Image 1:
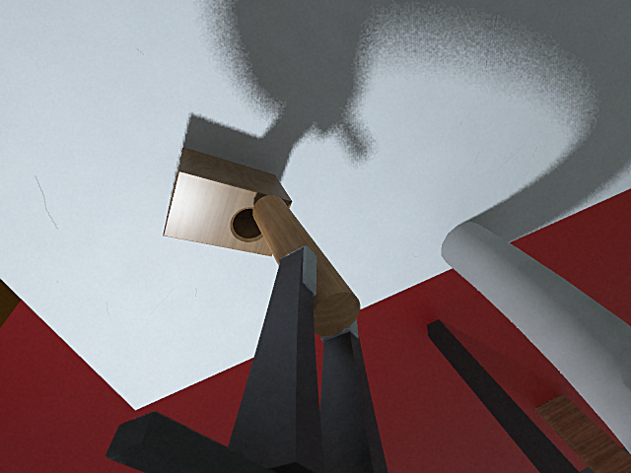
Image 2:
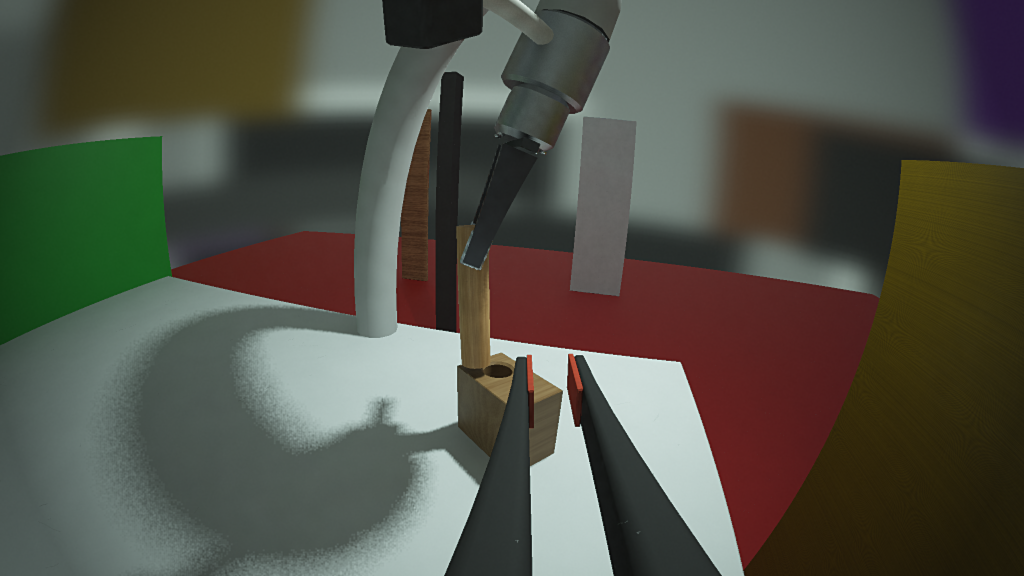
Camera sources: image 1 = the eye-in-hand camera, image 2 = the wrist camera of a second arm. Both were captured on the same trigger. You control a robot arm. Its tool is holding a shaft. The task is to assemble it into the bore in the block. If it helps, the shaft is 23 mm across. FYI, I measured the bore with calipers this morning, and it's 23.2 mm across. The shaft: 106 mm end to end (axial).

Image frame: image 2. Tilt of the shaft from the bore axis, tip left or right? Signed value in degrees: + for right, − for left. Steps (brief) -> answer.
Tip at [476, 362]
50 mm back along its center line: [474, 301]
If it were straight, that would be at [477, 302]
The difference has a component of 3.3 px left
At about 1.35 px/mm, that's 3.3 / 1.35 = 2.4 mm
Its rear end leans asin(2.4 / 50) = 3° that way, so its tip points right
Answer: +3
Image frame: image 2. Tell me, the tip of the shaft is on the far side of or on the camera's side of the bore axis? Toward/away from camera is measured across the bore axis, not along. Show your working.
Image 2: tip at [476, 362], bore at [498, 369]
Image 1: tip at [269, 210], bore at [250, 225]
Let g be the gap along the axis, d the offset away from image 2's camera, and s the offset to the right in image 2
s ≈ -17.6 mm
In image 2 it looks 4.6 mm out along the axis: 0.87 g + 0.49 d + 0.02 s = 4.6
In image 1 it looks -5.4 mm out along the axis: 0.44 g + 0.83 d + 0.33 s = -5.4
Solving: g = 7.7 mm, d = -3.6 mm
Answer: camera's side
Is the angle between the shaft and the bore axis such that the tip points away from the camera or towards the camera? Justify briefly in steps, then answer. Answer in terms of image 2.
If it were straight, the shaft would be seen about 61° from end-on
It's seen about 65° from end-on
Its rear end leans 65 - 61 = 4° away from the camera, so its tip points towards the camera
Answer: towards
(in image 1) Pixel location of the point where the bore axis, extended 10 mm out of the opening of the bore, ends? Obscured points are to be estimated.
[252, 231]
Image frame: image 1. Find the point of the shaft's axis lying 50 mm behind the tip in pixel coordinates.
[293, 248]
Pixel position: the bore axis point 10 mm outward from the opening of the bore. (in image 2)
[498, 358]
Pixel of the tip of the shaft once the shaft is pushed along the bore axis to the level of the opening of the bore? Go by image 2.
[475, 370]
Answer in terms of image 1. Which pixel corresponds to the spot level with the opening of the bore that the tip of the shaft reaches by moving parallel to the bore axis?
[267, 206]
